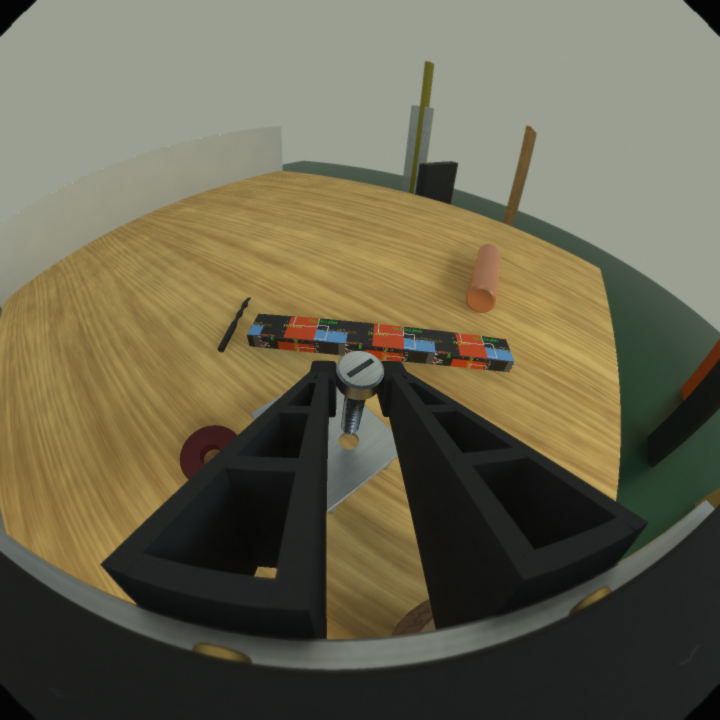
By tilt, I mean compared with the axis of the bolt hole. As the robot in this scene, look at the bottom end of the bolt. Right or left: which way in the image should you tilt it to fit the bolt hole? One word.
right
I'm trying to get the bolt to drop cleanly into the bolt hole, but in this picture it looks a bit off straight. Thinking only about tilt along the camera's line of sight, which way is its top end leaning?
Toward the camera
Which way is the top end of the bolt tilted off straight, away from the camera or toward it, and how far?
Toward the camera, 6 degrees
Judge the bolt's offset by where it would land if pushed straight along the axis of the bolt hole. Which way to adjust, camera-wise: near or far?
Near.
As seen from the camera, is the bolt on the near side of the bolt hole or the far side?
far
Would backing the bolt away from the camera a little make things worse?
Yes
